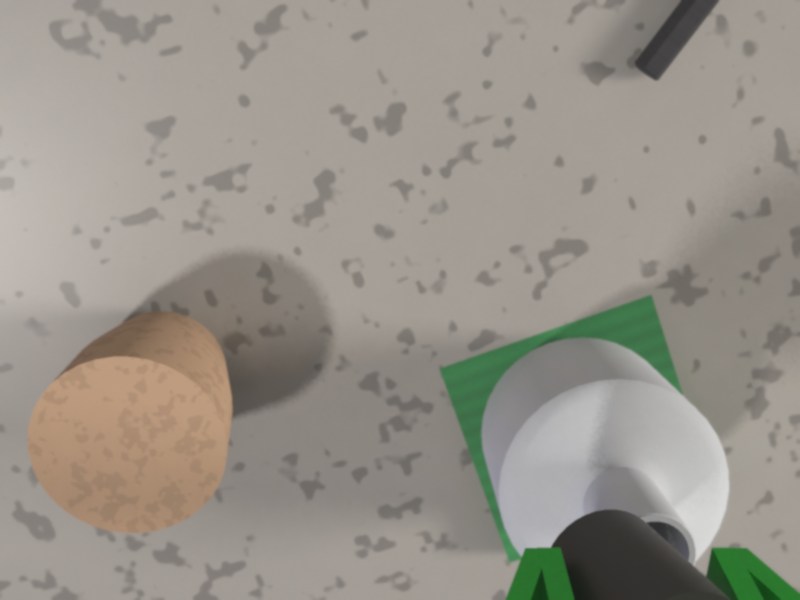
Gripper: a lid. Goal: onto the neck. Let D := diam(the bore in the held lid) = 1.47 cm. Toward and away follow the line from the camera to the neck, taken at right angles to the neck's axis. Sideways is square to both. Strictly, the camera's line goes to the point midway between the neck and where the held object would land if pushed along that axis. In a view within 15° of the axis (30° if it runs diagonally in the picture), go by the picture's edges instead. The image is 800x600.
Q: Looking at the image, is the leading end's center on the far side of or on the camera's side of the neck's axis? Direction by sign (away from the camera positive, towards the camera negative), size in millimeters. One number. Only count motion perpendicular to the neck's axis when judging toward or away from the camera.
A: -4.6

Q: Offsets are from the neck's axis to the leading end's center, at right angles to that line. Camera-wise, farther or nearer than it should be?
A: Nearer

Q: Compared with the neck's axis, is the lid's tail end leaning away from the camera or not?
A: Yes

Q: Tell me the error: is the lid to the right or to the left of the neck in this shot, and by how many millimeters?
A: To the left, 7.3 millimeters

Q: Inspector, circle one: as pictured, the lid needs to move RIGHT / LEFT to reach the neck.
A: Right

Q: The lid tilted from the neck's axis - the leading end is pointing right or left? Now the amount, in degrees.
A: Left, 10 degrees

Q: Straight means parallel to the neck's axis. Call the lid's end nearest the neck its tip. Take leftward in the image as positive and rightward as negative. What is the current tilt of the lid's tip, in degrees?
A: 10°

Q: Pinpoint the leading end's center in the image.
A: (602, 568)

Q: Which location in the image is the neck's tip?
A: (653, 555)

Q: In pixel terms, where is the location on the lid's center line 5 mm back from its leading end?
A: (617, 584)

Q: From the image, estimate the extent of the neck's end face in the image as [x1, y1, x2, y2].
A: [609, 513, 697, 596]

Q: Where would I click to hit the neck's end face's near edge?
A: (633, 519)

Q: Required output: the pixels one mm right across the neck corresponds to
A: 6.8

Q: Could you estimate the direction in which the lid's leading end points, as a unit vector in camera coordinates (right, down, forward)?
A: [-0.20, -0.18, 0.96]

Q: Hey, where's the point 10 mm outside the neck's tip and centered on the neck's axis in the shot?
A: (673, 588)

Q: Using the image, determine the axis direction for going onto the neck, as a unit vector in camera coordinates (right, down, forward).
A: [-0.01, -0.18, 0.98]

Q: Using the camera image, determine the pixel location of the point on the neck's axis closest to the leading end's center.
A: (662, 571)

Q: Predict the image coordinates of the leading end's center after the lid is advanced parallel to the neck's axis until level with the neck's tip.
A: (594, 552)
